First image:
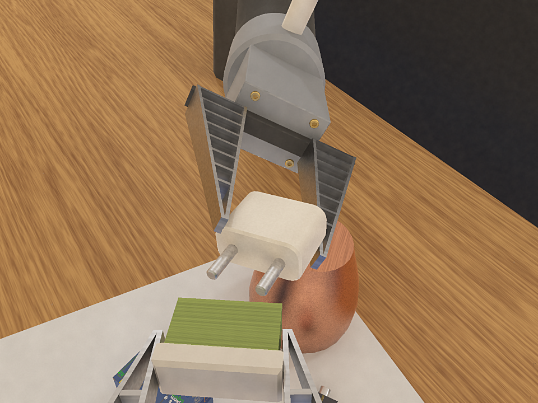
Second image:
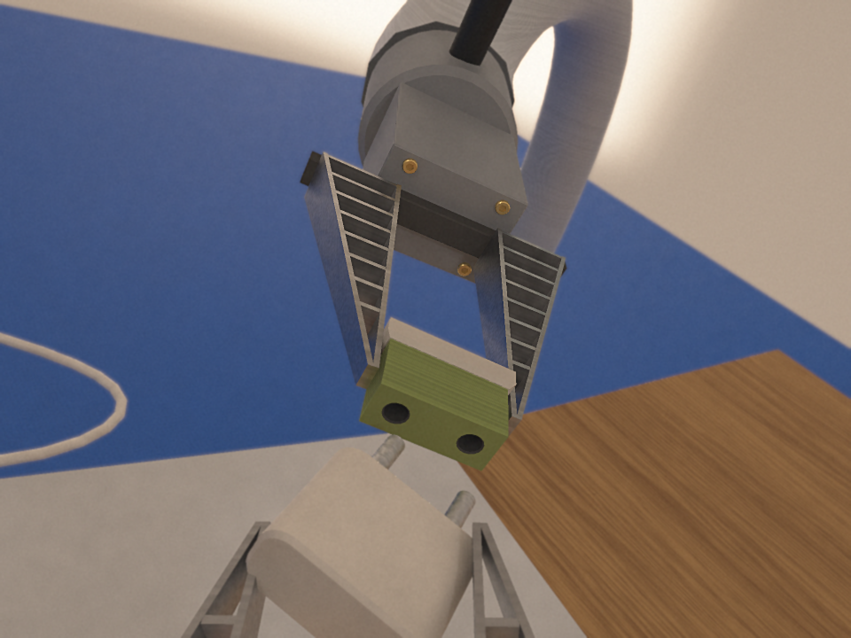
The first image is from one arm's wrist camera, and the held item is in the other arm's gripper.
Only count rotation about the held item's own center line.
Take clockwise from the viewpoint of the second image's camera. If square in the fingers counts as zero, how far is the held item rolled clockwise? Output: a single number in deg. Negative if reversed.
31

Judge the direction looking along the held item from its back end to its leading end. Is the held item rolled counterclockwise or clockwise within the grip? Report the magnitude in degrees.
31 degrees clockwise

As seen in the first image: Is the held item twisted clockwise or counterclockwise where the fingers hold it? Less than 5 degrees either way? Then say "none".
Counterclockwise
